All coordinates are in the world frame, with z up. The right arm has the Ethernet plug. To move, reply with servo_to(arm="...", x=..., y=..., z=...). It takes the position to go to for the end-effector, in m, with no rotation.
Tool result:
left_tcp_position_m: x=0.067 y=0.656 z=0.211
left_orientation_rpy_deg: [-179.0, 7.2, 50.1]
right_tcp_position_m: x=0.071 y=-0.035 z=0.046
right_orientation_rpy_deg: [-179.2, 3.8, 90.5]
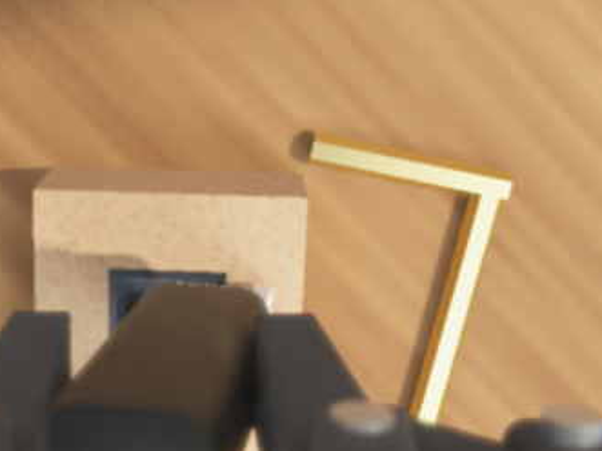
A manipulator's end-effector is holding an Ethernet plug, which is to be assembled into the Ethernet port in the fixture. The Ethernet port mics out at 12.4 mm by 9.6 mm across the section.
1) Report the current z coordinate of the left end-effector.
0.211
